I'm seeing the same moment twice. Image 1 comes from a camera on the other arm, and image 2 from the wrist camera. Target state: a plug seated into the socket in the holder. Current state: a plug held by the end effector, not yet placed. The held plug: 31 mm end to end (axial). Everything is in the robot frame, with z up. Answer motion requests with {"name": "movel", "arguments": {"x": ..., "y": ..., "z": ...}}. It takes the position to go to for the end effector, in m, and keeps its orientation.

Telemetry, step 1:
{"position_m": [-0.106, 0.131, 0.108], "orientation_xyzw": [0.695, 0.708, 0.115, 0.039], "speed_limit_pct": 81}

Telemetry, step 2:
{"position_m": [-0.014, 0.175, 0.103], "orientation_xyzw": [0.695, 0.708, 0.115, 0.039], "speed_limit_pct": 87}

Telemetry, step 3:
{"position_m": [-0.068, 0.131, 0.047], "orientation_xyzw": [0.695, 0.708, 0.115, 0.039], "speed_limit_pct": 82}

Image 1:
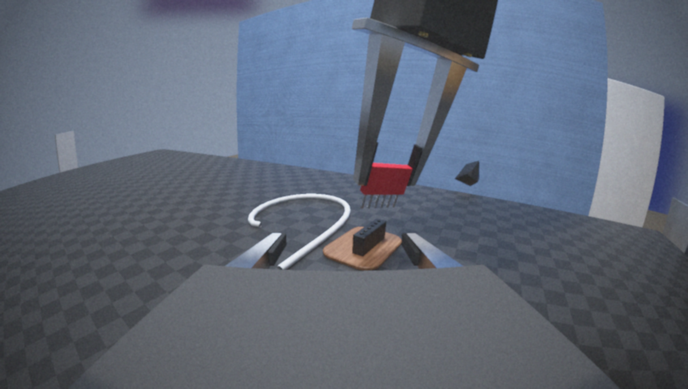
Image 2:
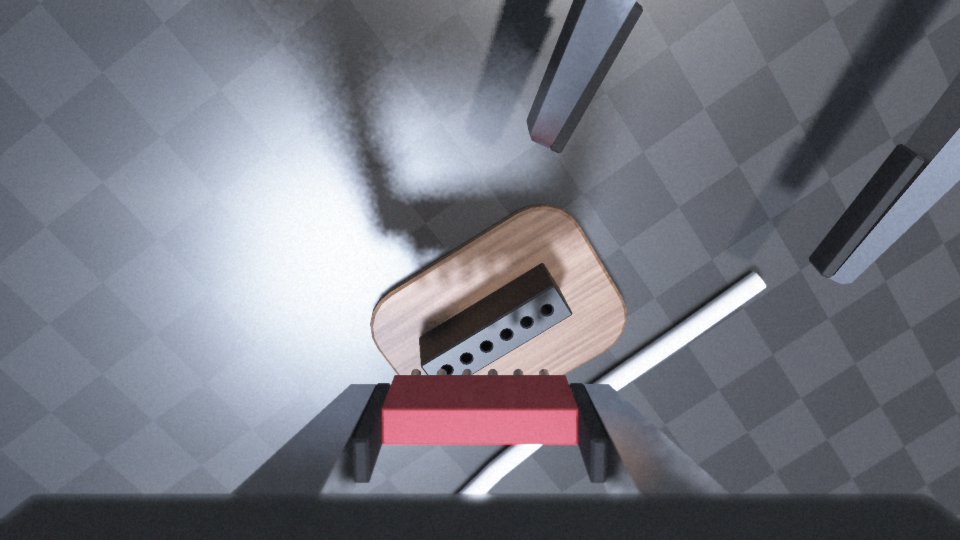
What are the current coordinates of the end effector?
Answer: [-0.068, 0.131, 0.047]
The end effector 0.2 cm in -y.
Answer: {"name": "movel", "arguments": {"x": -0.068, "y": 0.129, "z": 0.047}}
